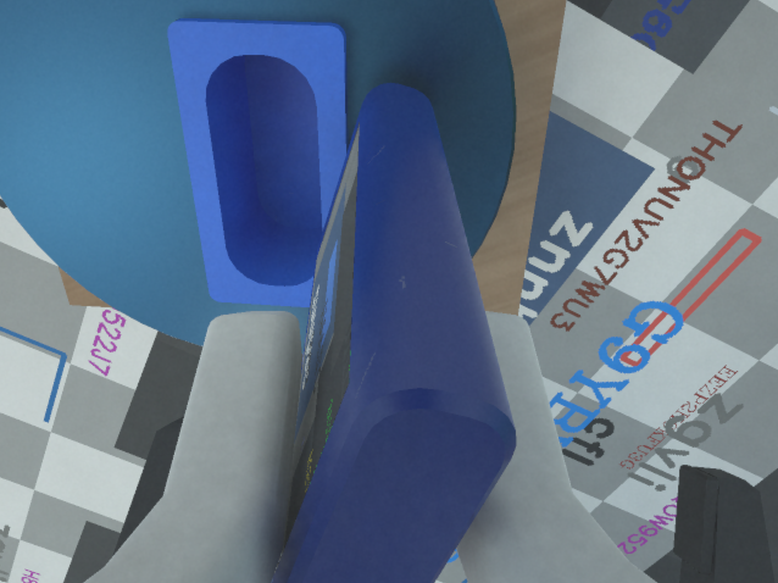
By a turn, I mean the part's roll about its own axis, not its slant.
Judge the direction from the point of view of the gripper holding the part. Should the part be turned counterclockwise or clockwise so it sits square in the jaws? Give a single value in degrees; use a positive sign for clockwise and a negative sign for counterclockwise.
-17

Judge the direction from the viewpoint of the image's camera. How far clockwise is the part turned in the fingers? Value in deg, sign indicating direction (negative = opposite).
17

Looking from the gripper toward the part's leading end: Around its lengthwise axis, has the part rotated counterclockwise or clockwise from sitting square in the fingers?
Clockwise

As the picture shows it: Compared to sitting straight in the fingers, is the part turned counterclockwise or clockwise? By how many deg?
Clockwise, 17 degrees
